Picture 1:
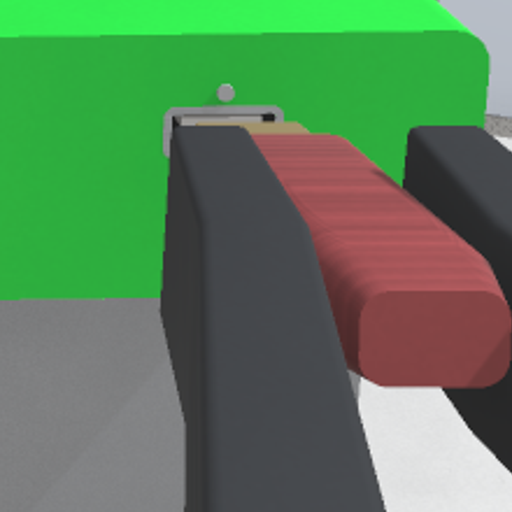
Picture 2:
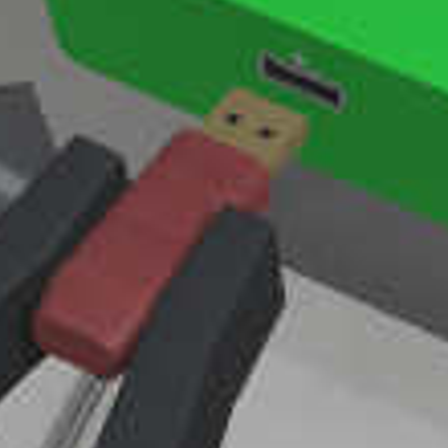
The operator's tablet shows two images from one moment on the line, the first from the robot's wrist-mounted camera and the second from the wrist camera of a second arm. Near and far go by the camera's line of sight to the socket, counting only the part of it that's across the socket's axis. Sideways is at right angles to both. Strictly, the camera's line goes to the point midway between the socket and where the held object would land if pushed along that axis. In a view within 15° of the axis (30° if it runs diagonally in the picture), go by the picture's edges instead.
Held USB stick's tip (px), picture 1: (246, 141)
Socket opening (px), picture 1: (222, 132)
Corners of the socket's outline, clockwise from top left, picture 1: (172, 114), (275, 113), (273, 149), (170, 151)
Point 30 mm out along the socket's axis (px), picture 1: (311, 276)
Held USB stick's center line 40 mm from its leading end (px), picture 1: (394, 296)
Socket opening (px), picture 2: (302, 81)
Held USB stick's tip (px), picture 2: (270, 111)
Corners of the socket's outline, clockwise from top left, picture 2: (263, 55), (338, 87), (340, 107), (266, 75)
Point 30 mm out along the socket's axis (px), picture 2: (190, 240)
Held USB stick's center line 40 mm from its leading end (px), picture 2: (109, 306)
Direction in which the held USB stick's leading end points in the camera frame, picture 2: [0.44, -0.65, 0.62]
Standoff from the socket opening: 8.3 mm
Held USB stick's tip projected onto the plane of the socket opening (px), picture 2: (301, 68)
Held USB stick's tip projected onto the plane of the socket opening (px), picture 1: (225, 107)
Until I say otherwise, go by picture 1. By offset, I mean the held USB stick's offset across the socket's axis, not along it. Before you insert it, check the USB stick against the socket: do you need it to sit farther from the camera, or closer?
Farther
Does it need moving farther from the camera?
Yes.
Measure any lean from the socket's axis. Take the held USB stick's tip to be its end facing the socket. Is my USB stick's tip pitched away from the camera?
Yes.
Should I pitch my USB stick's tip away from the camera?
No.
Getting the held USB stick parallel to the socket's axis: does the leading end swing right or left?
Right
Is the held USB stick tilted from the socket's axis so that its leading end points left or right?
Left
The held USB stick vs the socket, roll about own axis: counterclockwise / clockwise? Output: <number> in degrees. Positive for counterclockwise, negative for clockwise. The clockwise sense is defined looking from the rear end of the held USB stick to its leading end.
-1
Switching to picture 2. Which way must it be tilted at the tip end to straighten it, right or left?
left
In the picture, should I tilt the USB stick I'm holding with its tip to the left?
Yes
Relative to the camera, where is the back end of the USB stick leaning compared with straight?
Toward the camera
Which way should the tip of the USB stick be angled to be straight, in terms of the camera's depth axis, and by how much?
Toward the camera, 8°
